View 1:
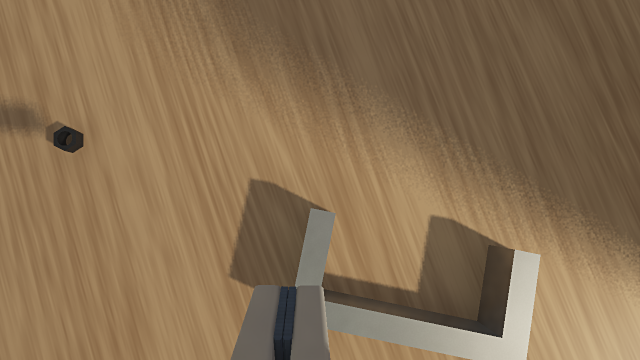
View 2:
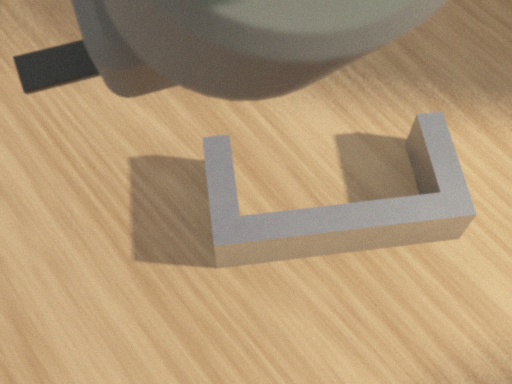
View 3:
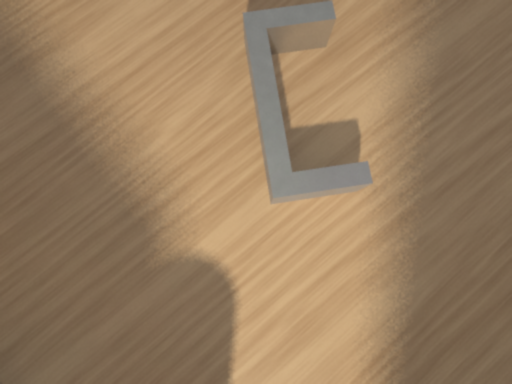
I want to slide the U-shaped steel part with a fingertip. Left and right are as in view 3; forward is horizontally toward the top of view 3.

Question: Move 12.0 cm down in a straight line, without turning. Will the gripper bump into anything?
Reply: Yes.
